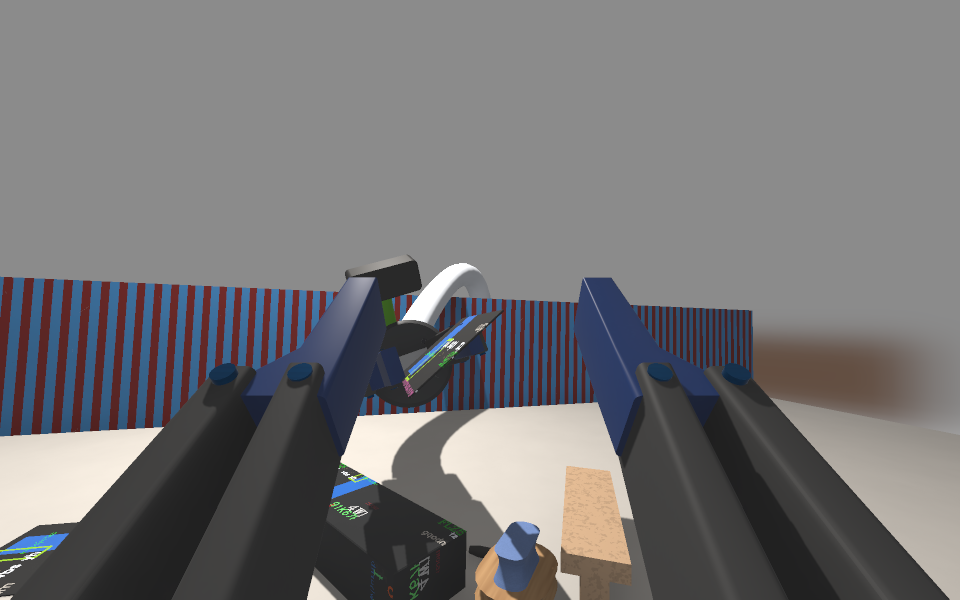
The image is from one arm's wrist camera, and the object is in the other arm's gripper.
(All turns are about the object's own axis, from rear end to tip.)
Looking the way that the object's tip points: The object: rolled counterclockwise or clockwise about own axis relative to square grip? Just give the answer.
clockwise
